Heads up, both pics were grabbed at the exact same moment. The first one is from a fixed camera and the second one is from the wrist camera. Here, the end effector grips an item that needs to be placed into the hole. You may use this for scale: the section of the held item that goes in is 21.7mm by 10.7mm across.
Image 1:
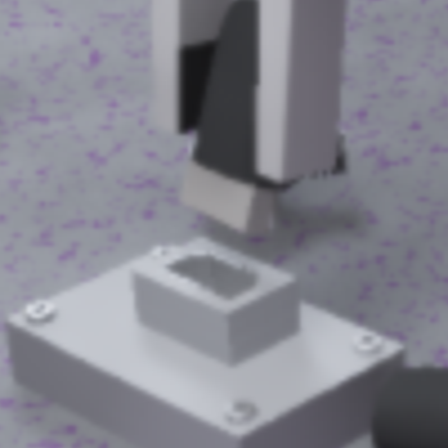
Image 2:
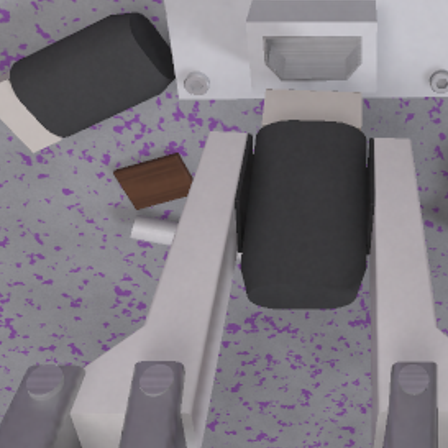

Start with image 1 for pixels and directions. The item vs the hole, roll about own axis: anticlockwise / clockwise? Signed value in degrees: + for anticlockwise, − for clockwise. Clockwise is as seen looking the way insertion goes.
-3
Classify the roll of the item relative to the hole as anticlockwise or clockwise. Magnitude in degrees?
3° clockwise
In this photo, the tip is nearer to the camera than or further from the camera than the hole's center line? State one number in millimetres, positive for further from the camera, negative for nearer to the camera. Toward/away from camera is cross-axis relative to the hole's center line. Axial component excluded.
4.3
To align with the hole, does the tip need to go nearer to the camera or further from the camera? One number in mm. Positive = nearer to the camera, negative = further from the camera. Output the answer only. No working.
4.3
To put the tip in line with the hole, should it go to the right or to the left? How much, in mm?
4.6 mm left
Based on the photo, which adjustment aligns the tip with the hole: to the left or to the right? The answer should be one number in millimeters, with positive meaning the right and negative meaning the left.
-4.6
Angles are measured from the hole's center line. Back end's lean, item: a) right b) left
a
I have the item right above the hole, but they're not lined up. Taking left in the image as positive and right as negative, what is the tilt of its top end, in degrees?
-18°
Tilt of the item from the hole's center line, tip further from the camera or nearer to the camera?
nearer
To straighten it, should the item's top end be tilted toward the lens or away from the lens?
Toward the lens, 13 degrees.
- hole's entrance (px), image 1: (213, 273)
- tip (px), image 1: (230, 218)
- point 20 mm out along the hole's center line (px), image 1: (205, 187)
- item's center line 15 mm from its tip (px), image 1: (246, 150)
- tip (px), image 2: (314, 103)
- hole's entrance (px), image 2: (313, 58)
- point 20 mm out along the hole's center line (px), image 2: (309, 102)
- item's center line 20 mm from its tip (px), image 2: (309, 178)
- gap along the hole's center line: 10.4 mm
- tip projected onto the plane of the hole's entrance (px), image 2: (315, 81)
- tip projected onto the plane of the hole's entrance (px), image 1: (234, 262)
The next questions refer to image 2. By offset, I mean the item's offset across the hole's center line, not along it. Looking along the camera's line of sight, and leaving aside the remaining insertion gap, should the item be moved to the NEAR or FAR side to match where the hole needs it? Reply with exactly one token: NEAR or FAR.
NEAR
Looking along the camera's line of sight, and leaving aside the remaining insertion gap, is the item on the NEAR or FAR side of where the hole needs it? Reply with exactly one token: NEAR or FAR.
FAR
